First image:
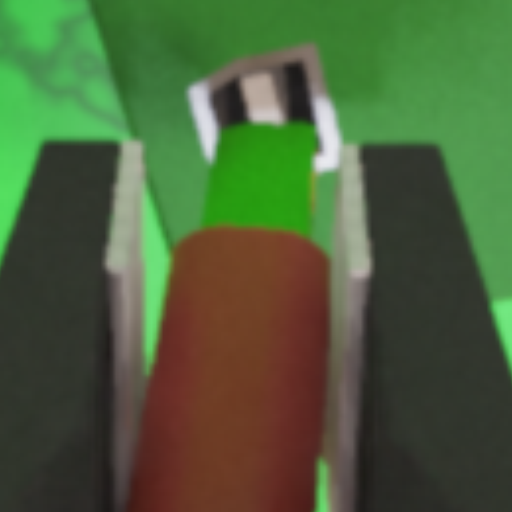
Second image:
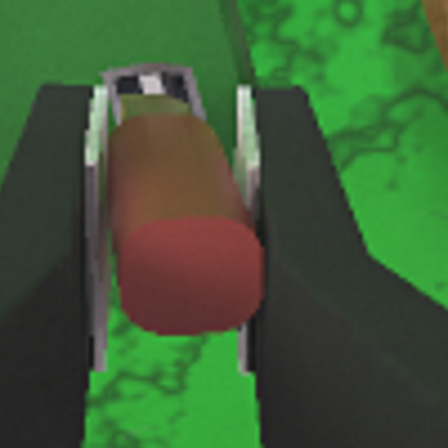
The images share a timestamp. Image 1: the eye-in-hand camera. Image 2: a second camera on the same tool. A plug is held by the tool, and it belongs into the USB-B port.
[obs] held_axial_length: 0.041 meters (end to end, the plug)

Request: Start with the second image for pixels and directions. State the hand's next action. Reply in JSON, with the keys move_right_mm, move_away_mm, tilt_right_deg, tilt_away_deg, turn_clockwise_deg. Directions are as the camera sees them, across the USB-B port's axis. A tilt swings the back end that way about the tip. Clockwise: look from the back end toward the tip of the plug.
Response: {"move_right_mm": 0.1, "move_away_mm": 0.2, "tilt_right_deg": -4, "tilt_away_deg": 12, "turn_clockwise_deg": -14}
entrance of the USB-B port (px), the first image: [265, 118]
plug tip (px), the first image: [266, 161]
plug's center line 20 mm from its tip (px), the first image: [240, 367]
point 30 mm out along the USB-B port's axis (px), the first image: [267, 353]
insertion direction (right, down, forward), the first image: [0.04, -0.55, 0.84]
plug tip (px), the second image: [154, 127]
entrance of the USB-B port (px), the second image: [155, 103]
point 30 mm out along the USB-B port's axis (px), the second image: [151, 250]
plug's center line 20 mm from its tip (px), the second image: [169, 188]
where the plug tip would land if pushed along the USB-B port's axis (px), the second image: [155, 101]
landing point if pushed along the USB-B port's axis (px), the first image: [265, 120]
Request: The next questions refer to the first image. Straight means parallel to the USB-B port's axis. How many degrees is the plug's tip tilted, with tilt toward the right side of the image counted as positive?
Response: 5.1°
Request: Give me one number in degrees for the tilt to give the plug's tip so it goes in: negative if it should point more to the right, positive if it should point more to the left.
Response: +5.1°
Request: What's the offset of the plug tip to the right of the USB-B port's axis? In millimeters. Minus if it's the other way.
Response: 0.1
